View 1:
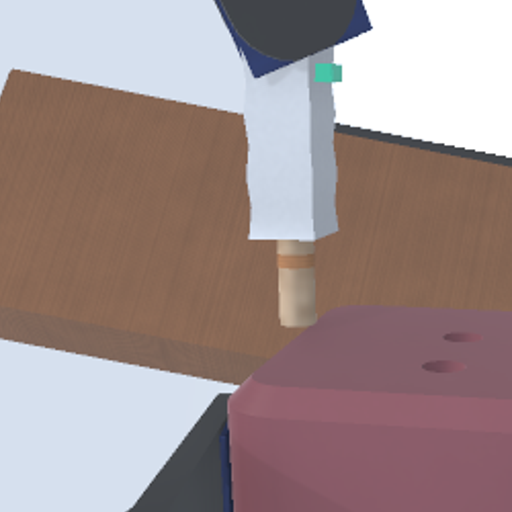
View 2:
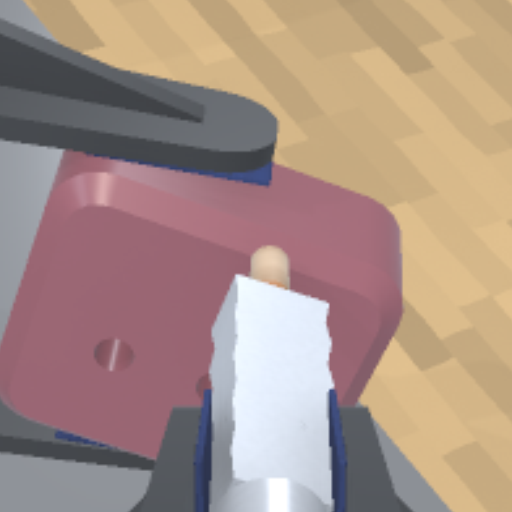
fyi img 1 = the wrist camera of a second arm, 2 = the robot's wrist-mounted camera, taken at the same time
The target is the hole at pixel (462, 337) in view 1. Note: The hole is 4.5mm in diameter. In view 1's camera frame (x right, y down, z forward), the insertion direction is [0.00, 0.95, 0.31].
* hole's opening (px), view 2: [215, 388]
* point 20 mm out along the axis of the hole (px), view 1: [464, 151]
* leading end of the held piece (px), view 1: [298, 323]
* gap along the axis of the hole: 0.8 mm
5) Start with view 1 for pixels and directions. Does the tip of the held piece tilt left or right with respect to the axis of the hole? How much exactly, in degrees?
0°
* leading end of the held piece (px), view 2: [269, 261]
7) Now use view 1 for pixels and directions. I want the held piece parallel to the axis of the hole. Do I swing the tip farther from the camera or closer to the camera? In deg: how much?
farther, 3°
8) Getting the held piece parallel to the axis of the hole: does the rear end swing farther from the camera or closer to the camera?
closer
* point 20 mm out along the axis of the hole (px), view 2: [199, 509]
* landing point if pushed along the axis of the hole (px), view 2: [270, 257]
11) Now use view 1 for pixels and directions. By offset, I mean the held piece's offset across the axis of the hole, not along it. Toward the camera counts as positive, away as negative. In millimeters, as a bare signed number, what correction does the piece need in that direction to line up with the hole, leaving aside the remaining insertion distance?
3.7
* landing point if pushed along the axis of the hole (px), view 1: [298, 330]
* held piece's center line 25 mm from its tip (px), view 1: [290, 92]
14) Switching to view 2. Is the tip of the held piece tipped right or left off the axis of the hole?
left
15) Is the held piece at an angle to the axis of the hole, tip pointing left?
yes
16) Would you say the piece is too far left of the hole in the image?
No
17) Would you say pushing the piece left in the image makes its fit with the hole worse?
No
